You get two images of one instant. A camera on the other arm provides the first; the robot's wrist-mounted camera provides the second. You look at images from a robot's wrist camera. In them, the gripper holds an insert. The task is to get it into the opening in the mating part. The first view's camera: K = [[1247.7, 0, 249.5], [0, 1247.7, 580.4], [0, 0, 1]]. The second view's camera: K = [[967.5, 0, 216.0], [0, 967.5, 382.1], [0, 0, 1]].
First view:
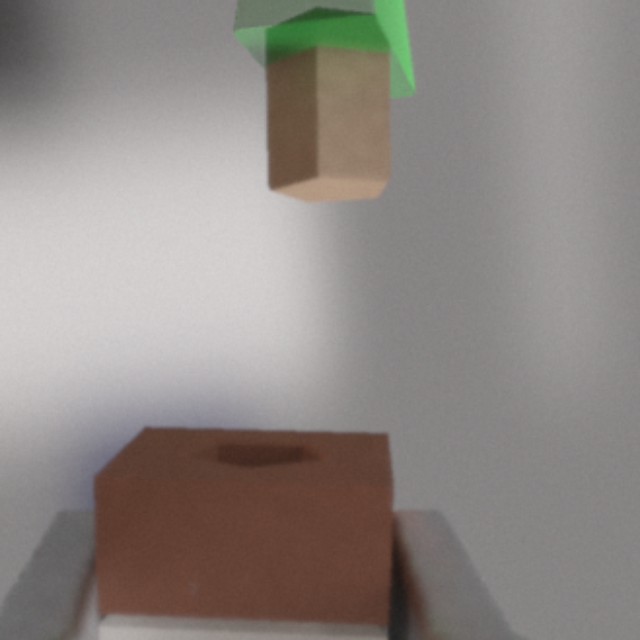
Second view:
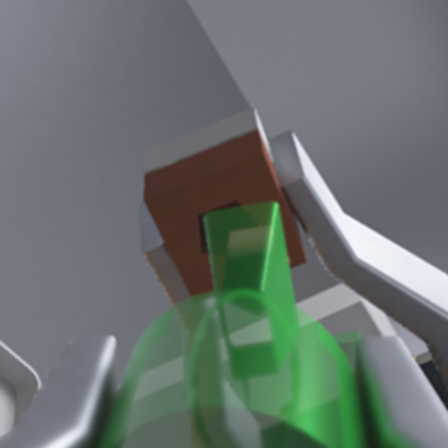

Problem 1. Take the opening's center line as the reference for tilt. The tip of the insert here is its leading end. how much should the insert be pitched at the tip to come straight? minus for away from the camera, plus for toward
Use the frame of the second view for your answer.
+10°

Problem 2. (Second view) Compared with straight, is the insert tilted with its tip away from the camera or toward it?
It's tilted with its tip away from the camera.

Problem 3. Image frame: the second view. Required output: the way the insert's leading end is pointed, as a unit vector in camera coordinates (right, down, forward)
[0.07, -0.46, 0.89]

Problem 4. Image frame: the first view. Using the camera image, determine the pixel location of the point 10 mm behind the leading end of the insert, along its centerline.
(331, 70)

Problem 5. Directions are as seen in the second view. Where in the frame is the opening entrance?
(227, 232)

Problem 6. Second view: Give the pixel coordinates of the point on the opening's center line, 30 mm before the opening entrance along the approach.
(237, 317)

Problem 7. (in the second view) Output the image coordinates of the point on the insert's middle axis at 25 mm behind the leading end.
(250, 313)

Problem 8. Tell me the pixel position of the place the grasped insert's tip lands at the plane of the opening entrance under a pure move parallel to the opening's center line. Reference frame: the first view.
(325, 443)

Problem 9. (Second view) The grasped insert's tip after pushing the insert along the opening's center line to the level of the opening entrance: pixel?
(246, 195)

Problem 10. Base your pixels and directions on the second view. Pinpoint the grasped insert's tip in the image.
(255, 253)

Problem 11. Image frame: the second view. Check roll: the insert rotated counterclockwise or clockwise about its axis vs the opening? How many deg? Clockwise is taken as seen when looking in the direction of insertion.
11° clockwise

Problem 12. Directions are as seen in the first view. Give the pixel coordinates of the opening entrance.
(255, 452)

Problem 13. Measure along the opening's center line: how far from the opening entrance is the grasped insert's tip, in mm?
22.0 mm

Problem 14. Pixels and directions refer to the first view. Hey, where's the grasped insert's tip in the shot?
(332, 190)

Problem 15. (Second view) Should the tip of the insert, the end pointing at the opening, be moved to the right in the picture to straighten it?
No

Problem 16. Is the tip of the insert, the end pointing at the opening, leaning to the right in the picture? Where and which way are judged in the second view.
Yes

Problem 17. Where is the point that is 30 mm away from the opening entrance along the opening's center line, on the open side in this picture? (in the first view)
(260, 85)

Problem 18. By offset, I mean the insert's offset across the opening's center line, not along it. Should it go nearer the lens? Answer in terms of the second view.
No

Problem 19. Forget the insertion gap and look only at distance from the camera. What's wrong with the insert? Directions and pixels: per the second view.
Too close to the camera.

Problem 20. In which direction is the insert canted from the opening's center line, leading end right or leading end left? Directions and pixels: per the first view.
right

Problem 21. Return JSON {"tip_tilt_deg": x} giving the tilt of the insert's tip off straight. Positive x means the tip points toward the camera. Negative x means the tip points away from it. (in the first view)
{"tip_tilt_deg": 11}

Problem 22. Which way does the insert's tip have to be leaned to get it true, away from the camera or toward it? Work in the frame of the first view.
Away
